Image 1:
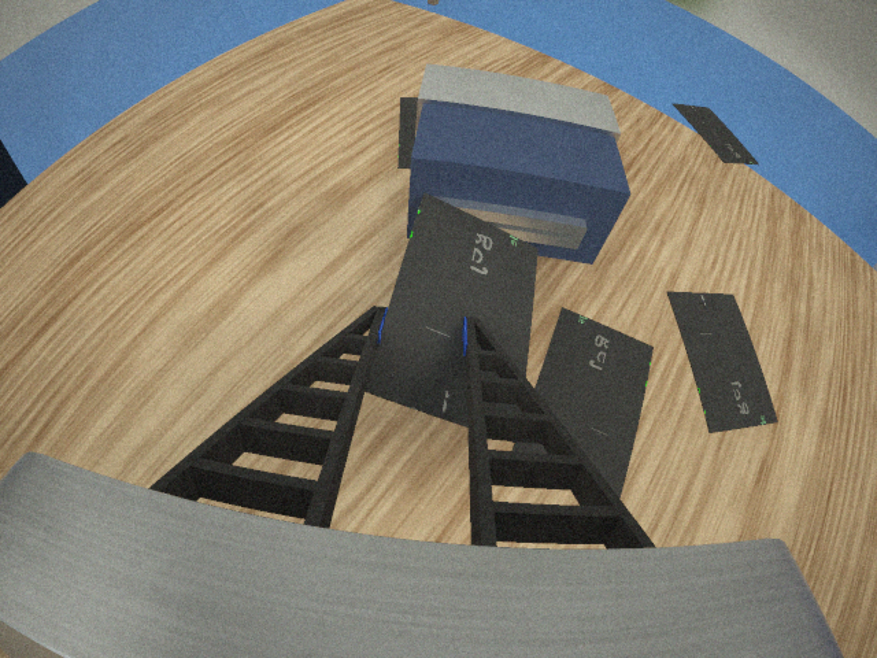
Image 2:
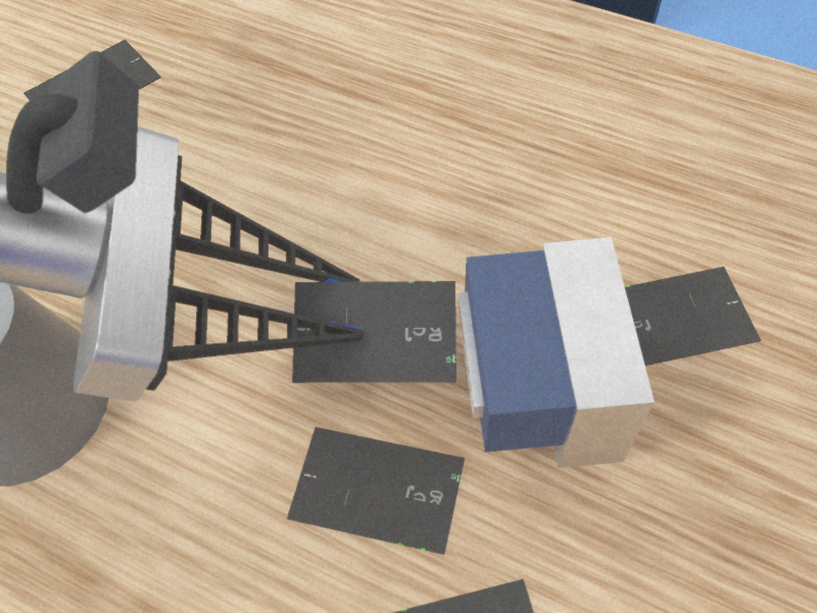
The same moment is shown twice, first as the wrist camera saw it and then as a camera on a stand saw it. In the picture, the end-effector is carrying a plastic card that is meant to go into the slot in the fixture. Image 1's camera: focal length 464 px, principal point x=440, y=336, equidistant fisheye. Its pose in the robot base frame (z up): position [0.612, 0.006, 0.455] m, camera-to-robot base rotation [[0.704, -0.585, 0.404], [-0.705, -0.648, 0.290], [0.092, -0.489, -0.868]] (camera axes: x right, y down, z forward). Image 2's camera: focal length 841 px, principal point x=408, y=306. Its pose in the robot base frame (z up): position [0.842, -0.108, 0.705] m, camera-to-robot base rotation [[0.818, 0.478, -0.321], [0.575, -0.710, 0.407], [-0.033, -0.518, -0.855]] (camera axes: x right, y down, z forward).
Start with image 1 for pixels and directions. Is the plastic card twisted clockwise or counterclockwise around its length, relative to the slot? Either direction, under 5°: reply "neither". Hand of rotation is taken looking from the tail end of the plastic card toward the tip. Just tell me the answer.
Clockwise

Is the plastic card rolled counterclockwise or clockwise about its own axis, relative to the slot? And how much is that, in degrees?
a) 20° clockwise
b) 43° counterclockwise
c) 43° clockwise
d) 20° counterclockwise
a

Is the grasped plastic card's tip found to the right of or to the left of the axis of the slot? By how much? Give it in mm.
10.0 mm left

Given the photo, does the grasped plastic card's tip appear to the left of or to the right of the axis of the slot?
Left

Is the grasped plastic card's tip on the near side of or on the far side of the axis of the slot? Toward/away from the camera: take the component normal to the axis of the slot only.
Near side

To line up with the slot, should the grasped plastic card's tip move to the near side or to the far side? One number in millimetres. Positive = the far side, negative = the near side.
7.1

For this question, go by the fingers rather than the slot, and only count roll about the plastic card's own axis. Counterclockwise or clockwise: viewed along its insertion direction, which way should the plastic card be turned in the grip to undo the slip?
It should be turned counterclockwise in the grip.
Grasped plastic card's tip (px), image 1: x=483, y=221
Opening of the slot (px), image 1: x=507, y=226
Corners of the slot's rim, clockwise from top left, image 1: x=442, y=215, x=570, y=234, x=568, y=238, x=441, y=220
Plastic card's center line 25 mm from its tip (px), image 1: x=474, y=267
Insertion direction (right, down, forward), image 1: [0.09, -0.86, 0.50]
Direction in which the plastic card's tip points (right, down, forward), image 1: [0.19, -0.85, 0.49]
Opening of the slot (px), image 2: x=465, y=353
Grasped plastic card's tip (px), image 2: x=455, y=331
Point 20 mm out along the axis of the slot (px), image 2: x=427, y=357
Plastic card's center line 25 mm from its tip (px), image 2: x=408, y=331
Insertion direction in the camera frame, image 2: [1.00, -0.09, 0.02]
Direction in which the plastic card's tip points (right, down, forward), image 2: [1.00, -0.01, -0.04]
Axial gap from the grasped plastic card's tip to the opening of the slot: 3.8 mm
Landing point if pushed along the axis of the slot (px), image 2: x=463, y=330
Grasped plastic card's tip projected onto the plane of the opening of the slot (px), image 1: x=483, y=214

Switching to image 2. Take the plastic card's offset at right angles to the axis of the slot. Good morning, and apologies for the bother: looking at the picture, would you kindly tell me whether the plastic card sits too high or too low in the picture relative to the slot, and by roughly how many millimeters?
Too high, by 12.2 mm

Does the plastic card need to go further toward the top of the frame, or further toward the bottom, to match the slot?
Further toward the bottom

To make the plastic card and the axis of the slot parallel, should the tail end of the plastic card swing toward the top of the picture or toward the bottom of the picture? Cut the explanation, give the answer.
Down
